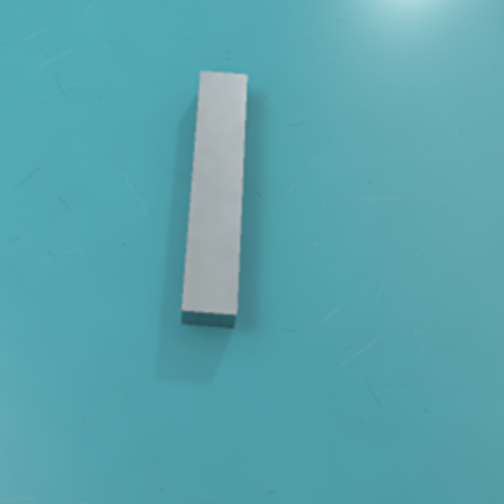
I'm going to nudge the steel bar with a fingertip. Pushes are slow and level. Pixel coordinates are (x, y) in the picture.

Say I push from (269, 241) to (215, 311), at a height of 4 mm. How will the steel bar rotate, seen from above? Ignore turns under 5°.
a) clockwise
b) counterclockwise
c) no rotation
a

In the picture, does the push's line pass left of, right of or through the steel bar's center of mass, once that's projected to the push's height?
Right of it

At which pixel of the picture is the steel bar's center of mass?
(216, 190)
